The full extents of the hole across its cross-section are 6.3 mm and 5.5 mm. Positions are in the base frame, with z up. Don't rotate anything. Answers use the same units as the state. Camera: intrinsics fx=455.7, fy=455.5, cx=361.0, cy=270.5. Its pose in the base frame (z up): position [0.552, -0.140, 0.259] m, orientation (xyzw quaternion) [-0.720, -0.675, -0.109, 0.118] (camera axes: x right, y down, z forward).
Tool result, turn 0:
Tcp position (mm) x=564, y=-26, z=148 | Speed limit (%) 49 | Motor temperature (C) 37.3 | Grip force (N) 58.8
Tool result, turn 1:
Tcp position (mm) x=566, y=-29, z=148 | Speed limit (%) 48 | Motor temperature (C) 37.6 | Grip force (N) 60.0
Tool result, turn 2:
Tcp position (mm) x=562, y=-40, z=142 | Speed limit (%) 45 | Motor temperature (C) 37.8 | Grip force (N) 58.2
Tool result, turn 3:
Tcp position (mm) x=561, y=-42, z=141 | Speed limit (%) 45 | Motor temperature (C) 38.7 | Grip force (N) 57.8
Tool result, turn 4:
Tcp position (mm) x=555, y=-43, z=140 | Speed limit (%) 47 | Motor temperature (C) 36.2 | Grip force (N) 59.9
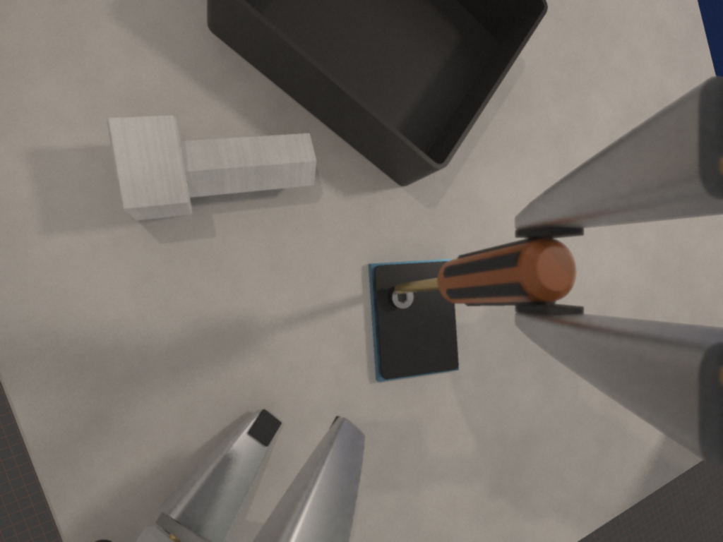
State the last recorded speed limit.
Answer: 47%
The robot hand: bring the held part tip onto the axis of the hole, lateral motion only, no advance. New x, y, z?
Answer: x=560, y=-40, z=140
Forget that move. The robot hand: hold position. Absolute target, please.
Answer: x=555, y=-43, z=140
